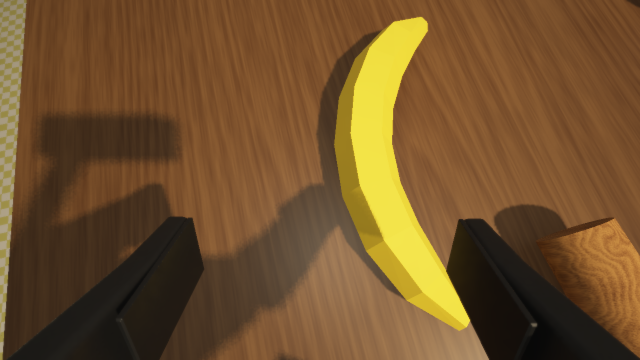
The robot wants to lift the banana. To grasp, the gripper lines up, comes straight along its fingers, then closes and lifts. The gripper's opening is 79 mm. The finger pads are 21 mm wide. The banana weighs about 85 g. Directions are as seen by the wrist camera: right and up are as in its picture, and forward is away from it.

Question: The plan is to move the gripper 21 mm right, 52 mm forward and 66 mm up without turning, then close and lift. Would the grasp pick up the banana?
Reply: No.

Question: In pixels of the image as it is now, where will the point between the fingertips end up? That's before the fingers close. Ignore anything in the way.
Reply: (366, 86)
